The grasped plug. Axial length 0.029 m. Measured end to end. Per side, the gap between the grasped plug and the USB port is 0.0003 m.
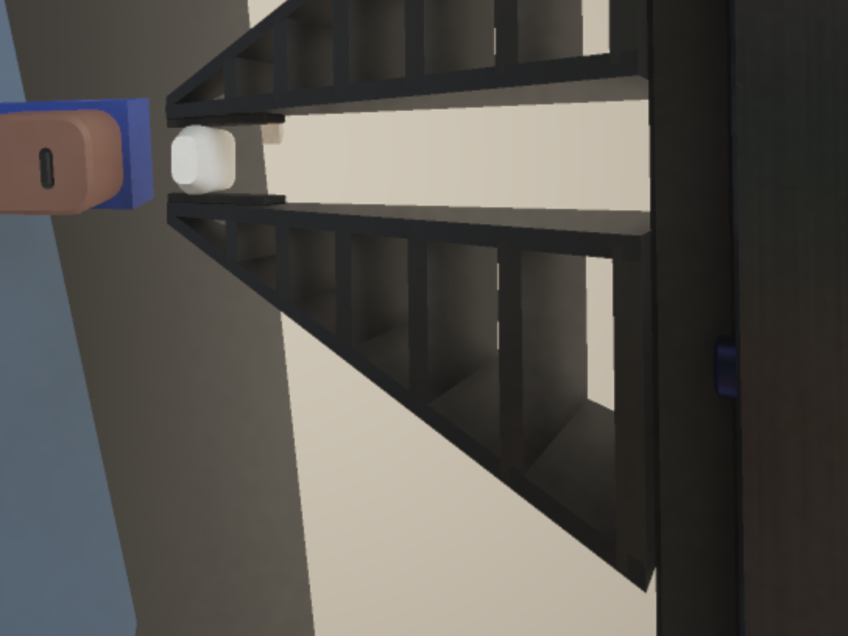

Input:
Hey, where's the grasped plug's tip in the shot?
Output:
(228, 159)

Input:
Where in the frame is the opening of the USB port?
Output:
(46, 168)

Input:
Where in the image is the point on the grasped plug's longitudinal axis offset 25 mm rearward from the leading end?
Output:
(192, 160)

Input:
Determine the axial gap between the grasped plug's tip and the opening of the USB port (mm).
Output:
8.2 mm

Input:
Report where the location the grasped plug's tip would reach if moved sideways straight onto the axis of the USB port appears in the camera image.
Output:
(26, 174)

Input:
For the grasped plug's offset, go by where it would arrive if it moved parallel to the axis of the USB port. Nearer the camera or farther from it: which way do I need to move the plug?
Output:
Farther from it.

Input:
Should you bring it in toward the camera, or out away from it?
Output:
Out away from it

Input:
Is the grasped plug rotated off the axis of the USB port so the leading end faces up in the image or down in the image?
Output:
Down

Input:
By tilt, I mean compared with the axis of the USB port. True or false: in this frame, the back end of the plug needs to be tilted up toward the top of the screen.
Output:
False

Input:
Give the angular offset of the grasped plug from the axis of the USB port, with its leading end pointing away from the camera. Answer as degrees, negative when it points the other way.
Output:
+3
